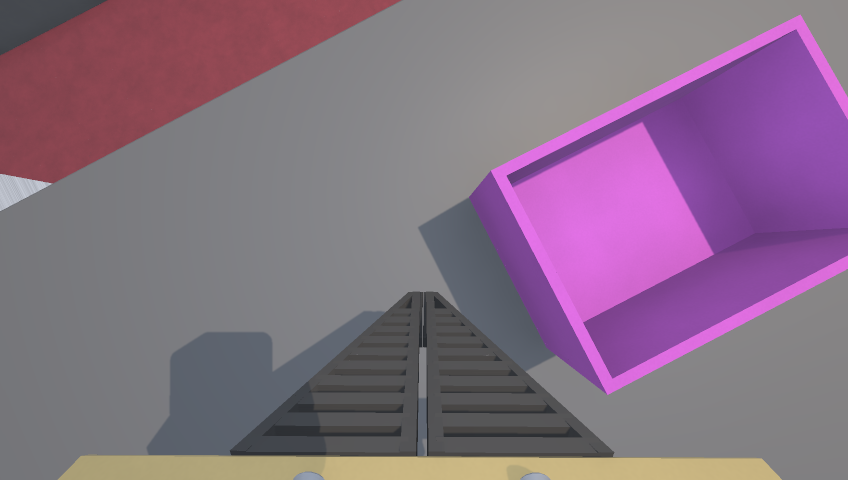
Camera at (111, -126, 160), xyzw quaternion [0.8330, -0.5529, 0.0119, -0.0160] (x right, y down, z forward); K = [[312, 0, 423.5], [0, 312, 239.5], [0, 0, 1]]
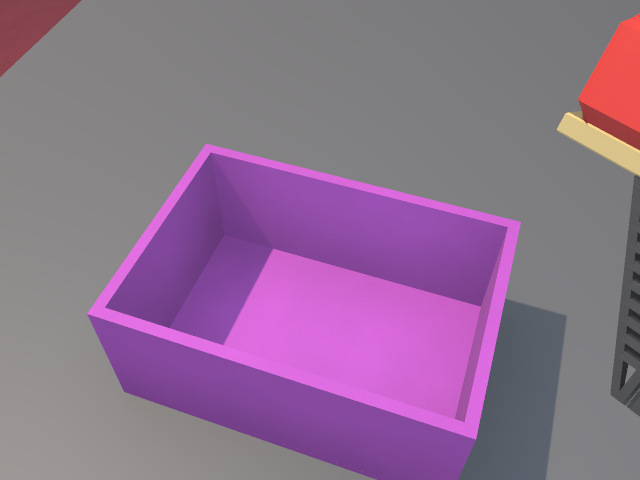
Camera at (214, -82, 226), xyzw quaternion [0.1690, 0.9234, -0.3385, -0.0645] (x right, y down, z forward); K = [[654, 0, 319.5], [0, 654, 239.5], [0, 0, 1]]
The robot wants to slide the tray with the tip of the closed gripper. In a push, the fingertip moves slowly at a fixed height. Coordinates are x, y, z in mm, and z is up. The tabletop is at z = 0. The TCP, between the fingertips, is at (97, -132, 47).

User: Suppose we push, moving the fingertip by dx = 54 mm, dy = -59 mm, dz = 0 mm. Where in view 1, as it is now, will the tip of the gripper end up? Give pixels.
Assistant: (631, 222)

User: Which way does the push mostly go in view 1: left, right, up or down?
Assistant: right

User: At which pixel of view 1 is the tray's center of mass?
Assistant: (641, 211)

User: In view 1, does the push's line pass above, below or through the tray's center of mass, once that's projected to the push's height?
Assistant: Through it

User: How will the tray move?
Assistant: It slides along with almost no turn.
